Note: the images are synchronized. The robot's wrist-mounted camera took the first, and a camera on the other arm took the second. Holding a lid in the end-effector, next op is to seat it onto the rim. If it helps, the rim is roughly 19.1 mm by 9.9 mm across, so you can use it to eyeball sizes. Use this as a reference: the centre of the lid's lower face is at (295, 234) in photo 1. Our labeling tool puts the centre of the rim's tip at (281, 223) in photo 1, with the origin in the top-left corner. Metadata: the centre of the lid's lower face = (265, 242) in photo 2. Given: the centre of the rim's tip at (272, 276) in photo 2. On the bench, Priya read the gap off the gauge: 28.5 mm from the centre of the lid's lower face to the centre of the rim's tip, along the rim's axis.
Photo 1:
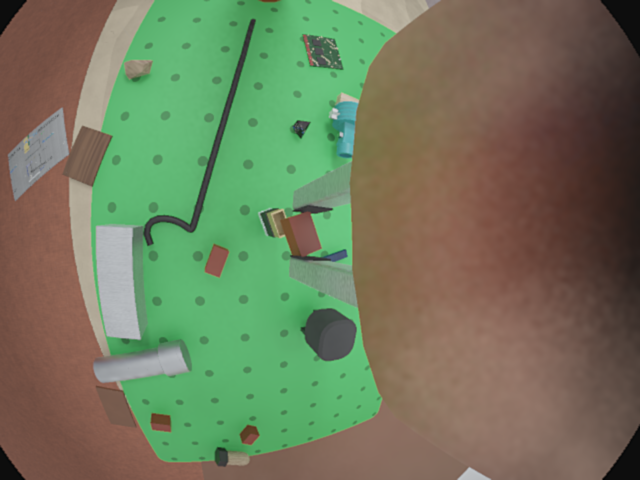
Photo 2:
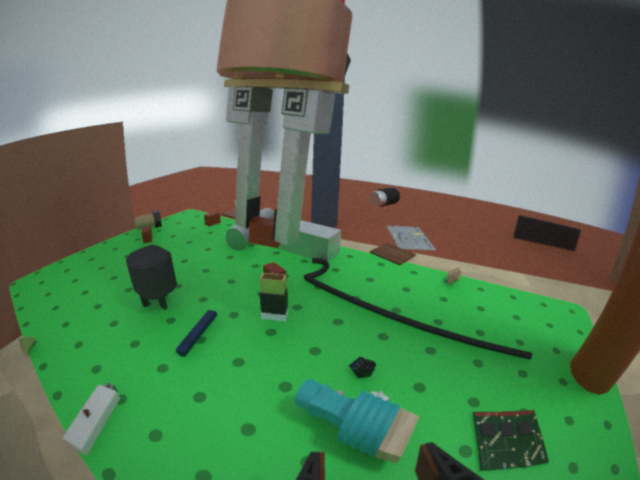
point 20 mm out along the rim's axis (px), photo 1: (290, 224)
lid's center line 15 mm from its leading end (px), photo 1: (304, 233)
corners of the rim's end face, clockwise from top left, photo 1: (270, 213), (283, 208), (291, 233), (279, 238)
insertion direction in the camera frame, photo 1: [-0.43, -0.11, 0.90]
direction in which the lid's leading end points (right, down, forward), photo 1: [-0.42, -0.01, 0.91]
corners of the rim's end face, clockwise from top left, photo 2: (262, 272), (286, 274), (283, 281), (259, 278)
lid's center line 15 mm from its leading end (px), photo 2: (266, 223)
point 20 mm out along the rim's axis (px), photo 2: (272, 254)
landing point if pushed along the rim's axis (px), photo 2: (267, 275)
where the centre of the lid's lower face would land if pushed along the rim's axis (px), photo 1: (281, 231)
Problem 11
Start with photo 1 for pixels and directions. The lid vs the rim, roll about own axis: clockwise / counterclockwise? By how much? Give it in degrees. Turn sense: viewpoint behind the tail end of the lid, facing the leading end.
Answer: clockwise, 2 degrees
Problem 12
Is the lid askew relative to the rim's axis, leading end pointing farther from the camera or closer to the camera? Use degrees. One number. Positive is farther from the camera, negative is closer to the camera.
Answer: +2
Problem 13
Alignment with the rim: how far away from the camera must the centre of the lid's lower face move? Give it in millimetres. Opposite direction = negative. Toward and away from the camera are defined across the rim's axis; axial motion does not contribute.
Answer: -1
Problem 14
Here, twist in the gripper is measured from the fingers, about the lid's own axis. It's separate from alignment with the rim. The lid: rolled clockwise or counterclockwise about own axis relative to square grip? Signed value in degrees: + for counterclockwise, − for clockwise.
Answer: +23
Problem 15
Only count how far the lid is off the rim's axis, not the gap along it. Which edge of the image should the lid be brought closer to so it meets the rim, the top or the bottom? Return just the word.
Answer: top
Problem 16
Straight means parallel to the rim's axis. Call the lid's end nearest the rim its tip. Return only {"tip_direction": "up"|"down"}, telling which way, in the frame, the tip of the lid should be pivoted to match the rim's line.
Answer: {"tip_direction": "up"}
